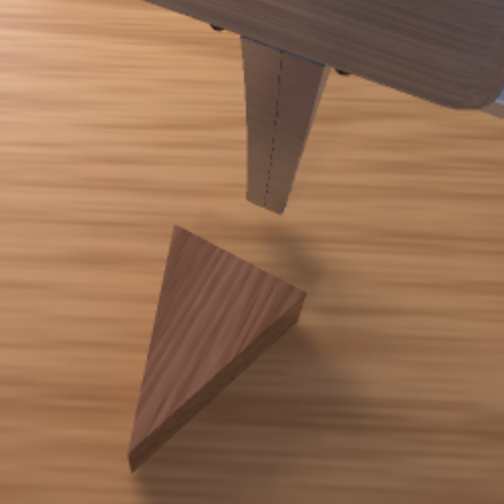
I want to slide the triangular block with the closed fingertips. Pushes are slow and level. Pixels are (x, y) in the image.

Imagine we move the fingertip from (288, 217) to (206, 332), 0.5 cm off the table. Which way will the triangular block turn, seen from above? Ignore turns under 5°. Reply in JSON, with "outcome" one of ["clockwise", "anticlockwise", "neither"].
{"outcome": "neither"}
